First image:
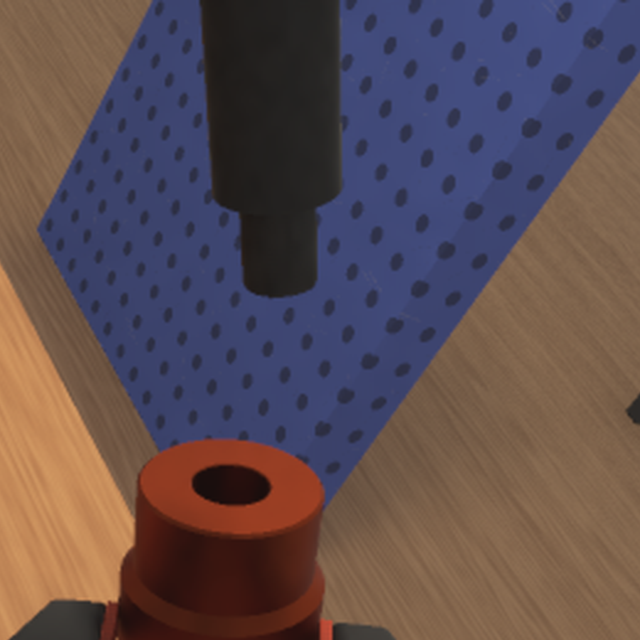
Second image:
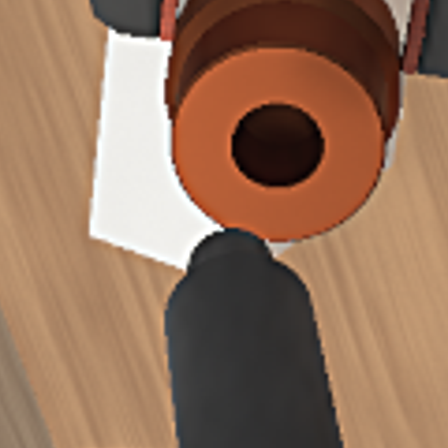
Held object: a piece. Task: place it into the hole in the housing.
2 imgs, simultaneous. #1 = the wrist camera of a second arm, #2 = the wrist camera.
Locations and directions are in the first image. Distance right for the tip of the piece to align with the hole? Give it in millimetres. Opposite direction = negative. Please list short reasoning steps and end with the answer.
Tip at (280, 282), hole at (231, 484)
Gap along the axis ≈ 24.8 mm
Pushed straight in, it lands at (259, 483)
Its miss has a component of 28.1 px right
Scale that way ≈ 8.64 px/mm
Offset = 28.1 / 8.64 = 3.3 mm
So: -3.3

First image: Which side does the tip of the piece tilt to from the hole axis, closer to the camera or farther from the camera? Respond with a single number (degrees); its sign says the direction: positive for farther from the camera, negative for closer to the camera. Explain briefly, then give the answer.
If it were straight, the piece would be seen about 66° from end-on
It's seen about 66° from end-on
Its rear end leans 66 - 66 = 0°
So: 0

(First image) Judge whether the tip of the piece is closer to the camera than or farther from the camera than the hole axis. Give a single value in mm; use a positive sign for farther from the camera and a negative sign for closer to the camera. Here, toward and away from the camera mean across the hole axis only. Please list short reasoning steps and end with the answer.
The first image: tip at (280, 282), hole at (231, 484)
The second image: tip at (230, 265), hole at (277, 146)
Let g be the gap along the axis, d the offset away from the first image's camera, and s the offset to the right in the first image
s ≈ 3.3 mm
In the first image it looks 21.7 mm out along the axis: 0.86 g + 0.51 d - 0.01 s = 21.7
In the second image it looks 11.1 mm out along the axis: 0.43 g + 0.9 d - 0.06 s = 11.1
Solving: g = 24.9 mm, d = 0.7 mm
So: 0.7
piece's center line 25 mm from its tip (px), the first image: (271, 38)
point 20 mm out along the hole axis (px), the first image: (245, 324)
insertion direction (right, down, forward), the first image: [-0.05, 0.79, 0.62]
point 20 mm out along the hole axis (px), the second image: (268, 238)
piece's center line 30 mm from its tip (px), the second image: (258, 439)
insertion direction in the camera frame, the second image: [0.08, -0.57, 0.82]
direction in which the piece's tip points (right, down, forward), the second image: [-0.05, -0.57, 0.82]
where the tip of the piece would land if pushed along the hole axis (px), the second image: (244, 148)

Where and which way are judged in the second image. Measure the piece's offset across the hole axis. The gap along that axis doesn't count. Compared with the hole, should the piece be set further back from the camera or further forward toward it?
Further forward

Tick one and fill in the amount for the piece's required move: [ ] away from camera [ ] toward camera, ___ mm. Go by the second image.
Toward camera, 0.6 mm

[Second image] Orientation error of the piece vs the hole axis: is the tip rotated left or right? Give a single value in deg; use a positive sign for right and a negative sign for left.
-8

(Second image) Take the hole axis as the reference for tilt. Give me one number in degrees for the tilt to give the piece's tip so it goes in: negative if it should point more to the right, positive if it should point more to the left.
-8°
